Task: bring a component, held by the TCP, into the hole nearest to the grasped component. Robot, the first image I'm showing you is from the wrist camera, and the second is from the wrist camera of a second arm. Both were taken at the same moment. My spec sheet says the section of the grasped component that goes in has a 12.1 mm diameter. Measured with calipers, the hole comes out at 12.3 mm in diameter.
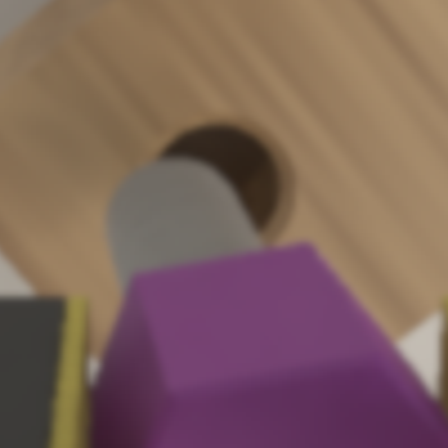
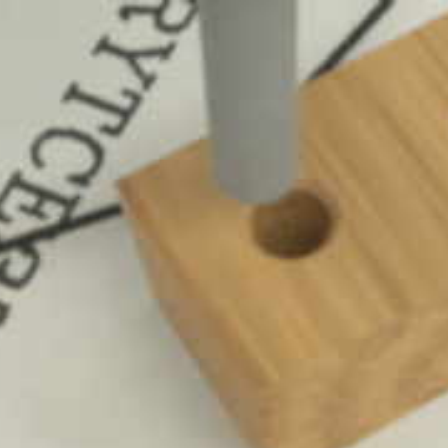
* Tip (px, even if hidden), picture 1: (171,222)
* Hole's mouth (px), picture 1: (215,192)
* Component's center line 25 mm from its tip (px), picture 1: (202,297)
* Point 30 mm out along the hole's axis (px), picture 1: (225,291)
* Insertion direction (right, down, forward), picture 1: [0.00, -0.38, 0.93]
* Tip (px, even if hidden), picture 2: (254,174)
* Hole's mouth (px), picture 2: (289,218)
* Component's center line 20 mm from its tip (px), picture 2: (250,73)
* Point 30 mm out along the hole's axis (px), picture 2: (267,78)
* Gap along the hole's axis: 9.8 mm
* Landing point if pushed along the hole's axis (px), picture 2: (262,215)
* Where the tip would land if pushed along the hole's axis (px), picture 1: (171,193)
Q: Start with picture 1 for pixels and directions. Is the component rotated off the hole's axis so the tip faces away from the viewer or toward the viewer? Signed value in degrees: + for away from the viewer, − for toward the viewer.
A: 2
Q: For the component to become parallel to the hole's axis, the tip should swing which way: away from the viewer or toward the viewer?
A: Toward
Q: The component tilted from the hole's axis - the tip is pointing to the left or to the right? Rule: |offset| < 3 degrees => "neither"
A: Left
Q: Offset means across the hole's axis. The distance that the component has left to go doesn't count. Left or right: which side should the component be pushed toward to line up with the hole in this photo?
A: right
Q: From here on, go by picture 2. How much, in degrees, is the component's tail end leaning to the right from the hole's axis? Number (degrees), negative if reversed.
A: 5
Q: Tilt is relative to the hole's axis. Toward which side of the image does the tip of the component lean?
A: Left
